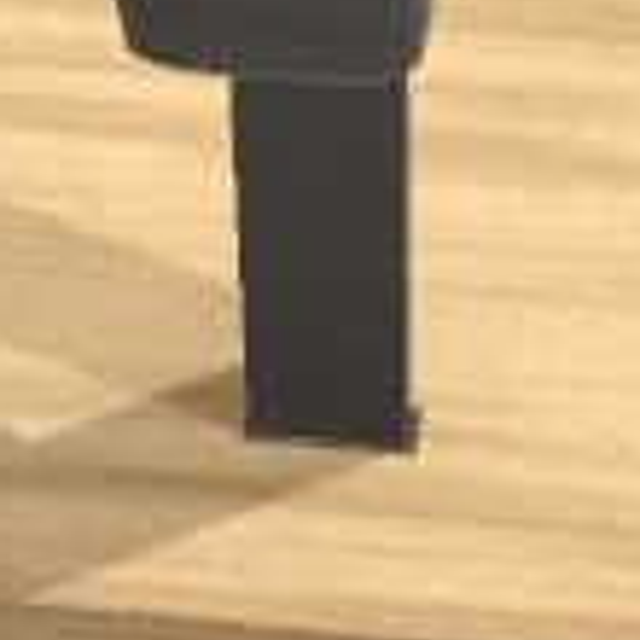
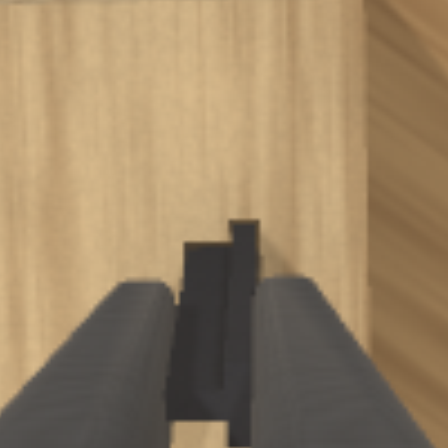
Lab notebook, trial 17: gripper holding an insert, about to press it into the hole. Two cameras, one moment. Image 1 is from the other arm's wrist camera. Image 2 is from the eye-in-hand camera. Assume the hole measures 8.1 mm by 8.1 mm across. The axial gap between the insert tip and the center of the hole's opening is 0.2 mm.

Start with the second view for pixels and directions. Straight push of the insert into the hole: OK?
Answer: Yes. It's lined up and straight, so push it straight in.
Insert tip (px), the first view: (338, 384)
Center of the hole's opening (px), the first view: (339, 387)
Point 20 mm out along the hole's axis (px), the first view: (326, 45)
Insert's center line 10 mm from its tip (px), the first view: (333, 221)
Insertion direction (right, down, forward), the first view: [0.01, 0.65, 0.76]
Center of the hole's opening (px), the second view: (222, 257)
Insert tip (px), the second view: (222, 258)
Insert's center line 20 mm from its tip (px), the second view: (217, 313)
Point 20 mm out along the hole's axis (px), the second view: (217, 314)
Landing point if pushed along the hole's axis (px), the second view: (222, 258)
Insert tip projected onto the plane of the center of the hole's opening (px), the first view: (338, 387)
